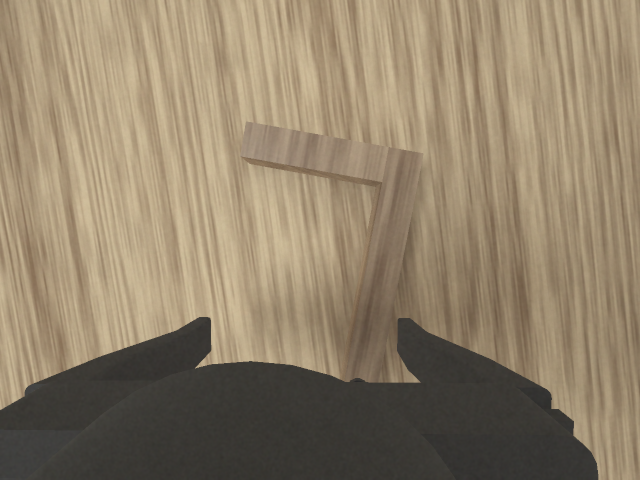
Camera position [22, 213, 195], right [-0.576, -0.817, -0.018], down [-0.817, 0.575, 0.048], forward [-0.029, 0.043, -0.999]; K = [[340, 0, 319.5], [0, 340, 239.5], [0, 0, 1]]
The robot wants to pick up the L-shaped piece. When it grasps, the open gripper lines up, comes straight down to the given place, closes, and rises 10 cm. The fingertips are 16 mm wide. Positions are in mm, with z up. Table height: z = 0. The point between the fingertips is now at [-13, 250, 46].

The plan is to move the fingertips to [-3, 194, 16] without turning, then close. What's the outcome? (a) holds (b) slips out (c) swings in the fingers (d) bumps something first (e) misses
a
